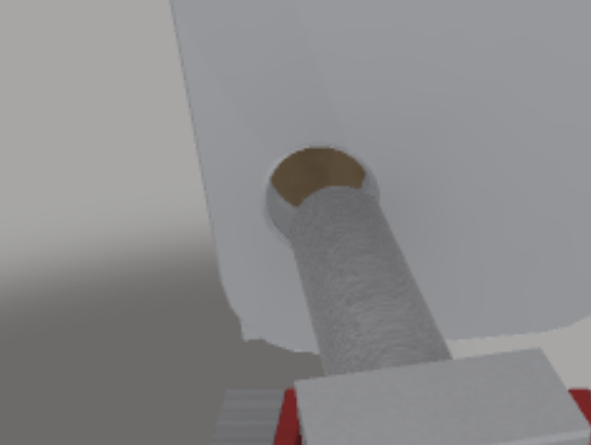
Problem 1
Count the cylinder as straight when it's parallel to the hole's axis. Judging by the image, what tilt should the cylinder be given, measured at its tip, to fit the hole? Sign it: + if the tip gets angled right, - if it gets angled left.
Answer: 5°

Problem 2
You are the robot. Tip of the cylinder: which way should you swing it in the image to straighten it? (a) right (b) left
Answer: a

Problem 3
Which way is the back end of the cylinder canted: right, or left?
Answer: It's canted right.

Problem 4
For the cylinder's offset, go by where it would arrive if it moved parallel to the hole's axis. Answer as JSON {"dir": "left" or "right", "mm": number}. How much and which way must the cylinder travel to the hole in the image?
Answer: {"dir": "left", "mm": 2.2}

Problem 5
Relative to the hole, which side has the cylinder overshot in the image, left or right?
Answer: Right

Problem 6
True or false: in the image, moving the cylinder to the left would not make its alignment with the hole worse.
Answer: True

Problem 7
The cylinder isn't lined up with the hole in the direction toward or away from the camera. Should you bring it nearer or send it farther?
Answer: Nearer

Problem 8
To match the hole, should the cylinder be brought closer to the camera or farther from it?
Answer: Closer
